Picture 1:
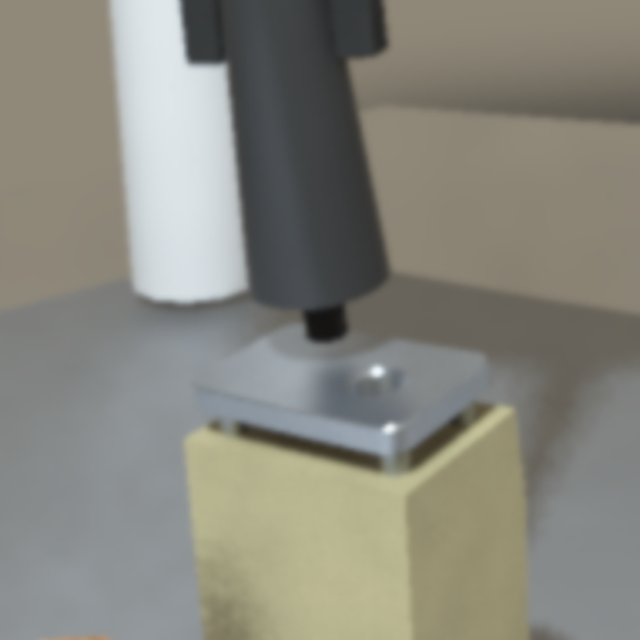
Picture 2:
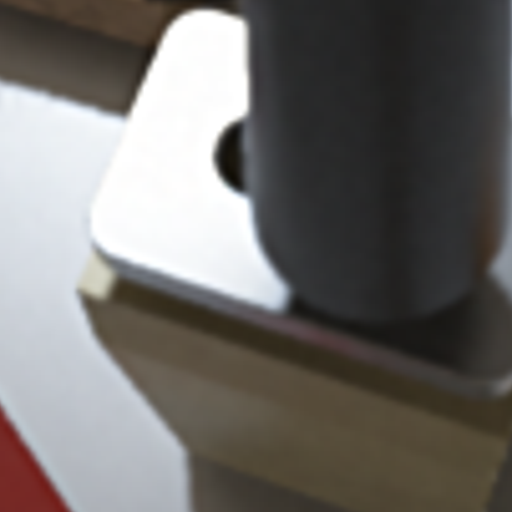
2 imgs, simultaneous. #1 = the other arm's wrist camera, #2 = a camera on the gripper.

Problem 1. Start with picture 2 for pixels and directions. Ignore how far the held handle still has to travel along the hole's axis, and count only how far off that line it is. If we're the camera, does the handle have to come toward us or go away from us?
away from us
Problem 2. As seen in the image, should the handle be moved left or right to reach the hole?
Left
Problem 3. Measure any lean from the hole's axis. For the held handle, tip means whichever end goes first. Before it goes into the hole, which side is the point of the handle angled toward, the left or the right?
It's angled toward the right.
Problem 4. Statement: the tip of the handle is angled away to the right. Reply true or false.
true
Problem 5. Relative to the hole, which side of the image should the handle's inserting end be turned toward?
Left
